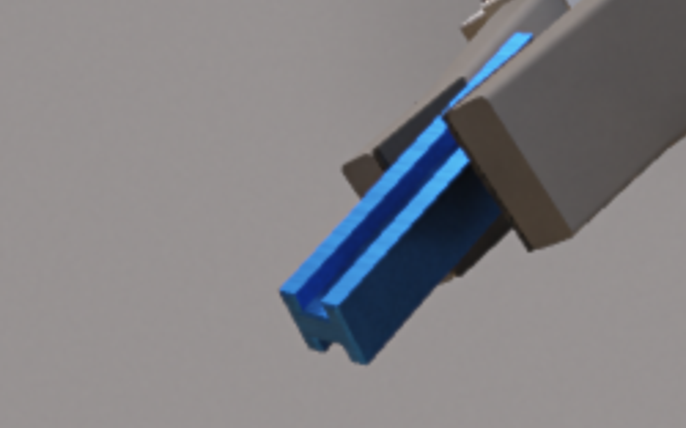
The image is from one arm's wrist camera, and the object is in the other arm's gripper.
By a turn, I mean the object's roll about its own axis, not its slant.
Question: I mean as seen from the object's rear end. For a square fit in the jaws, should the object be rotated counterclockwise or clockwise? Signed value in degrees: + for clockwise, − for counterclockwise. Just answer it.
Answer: +25
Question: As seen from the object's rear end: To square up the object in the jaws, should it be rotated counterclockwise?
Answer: No
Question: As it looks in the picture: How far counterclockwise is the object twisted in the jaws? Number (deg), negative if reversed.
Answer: -25
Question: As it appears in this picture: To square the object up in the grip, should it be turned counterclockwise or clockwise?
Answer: Counterclockwise
